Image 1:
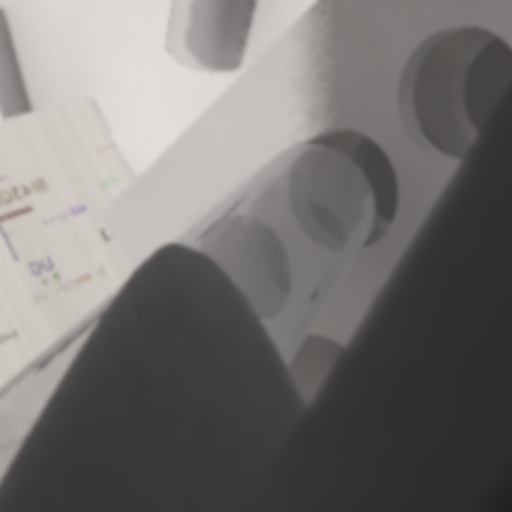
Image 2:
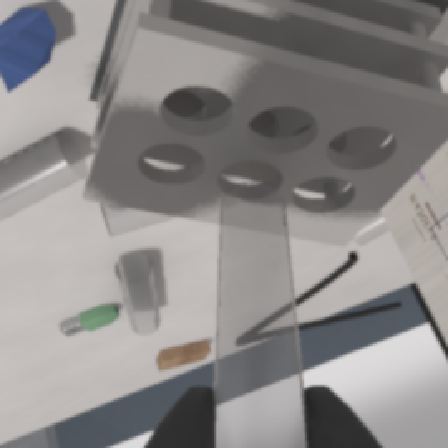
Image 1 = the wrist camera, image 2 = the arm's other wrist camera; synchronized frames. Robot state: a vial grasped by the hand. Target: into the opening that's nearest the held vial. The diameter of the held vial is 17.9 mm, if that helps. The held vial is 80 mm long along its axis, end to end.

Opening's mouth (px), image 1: [341, 191]
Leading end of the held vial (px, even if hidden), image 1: [314, 204]
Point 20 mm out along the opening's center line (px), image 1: [269, 208]
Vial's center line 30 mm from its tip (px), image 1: [251, 277]
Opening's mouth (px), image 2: [250, 180]
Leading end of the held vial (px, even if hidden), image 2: [253, 205]
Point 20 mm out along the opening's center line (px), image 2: [252, 241]
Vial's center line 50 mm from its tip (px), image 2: [257, 351]
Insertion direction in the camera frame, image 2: [-0.01, -0.79, 0.62]
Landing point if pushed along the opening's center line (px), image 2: [251, 179]
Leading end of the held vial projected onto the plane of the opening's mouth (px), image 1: [344, 197]
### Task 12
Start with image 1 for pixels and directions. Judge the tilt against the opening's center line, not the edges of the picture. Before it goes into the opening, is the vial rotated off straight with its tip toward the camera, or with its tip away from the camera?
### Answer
It's rotated with its tip away from the camera.
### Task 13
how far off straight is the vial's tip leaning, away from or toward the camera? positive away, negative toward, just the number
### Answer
+13°
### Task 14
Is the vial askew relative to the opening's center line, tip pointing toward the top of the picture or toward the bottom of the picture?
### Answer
Up
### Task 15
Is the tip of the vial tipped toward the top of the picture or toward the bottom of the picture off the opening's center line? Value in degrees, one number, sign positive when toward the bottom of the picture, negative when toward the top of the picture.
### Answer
-12
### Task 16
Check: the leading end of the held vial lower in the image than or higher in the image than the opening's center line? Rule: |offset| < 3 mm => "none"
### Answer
none
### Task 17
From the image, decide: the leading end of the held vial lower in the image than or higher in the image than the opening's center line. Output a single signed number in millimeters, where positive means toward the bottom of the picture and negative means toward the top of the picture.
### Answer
0.9
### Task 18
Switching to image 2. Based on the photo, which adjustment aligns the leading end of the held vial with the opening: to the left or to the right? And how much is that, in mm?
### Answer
Left, 0.5 mm
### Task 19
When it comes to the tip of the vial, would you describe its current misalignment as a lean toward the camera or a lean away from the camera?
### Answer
Away
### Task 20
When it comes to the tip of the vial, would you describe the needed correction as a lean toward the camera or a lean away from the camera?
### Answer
Toward
